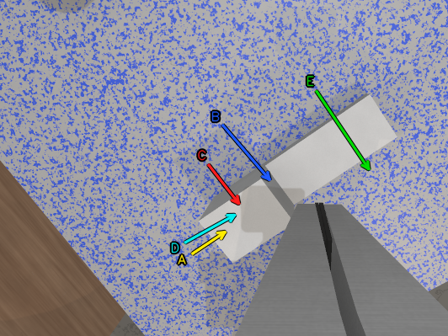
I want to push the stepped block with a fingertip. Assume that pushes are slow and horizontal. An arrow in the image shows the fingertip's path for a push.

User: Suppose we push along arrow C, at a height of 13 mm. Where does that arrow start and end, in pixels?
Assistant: From [208, 164] to [238, 203]

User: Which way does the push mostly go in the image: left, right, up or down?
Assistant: down

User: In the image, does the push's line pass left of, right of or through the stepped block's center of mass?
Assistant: Left of it

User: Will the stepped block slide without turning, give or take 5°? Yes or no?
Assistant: No
